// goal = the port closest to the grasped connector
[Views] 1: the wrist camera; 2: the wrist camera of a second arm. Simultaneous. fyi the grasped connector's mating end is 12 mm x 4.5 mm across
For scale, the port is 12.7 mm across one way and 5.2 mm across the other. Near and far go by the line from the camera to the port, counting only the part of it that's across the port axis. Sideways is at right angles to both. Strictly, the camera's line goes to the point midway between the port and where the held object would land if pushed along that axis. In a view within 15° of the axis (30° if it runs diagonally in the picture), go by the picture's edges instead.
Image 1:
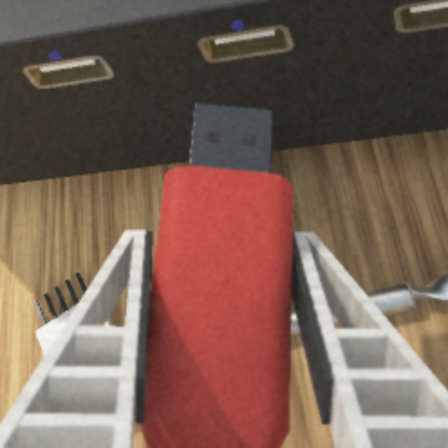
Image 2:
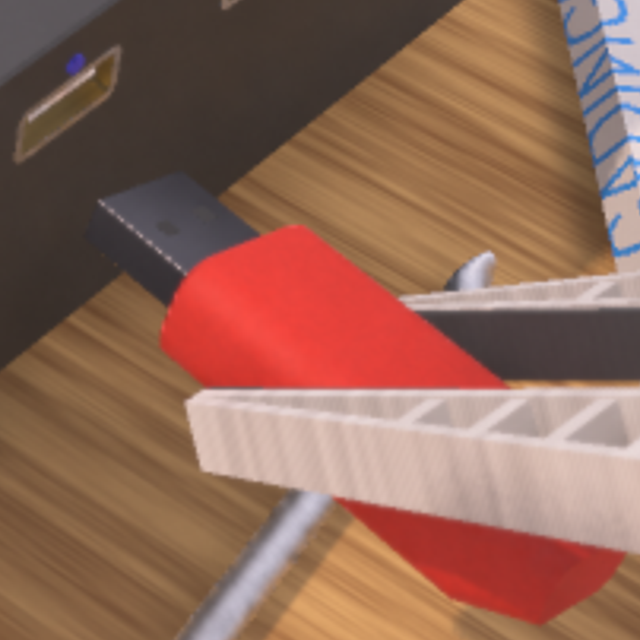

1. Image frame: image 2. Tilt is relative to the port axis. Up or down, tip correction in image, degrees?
Down 3°
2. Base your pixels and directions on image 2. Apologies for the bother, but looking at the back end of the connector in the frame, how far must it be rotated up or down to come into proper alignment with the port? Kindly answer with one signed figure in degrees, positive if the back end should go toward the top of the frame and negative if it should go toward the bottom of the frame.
+3°
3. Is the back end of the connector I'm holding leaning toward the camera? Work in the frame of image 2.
Yes.
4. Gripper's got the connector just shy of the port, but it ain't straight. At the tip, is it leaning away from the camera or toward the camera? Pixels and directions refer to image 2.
Away
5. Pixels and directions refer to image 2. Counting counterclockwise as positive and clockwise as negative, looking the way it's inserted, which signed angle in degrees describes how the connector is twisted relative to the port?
-18°
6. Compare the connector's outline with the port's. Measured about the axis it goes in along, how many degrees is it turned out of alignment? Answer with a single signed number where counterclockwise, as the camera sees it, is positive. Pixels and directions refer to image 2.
-18 degrees
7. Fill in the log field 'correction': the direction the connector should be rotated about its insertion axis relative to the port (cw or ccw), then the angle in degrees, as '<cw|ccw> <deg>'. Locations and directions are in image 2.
ccw 18
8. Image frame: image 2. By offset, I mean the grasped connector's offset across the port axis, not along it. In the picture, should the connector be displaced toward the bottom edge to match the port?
No
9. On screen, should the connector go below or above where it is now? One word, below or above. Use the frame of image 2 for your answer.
above
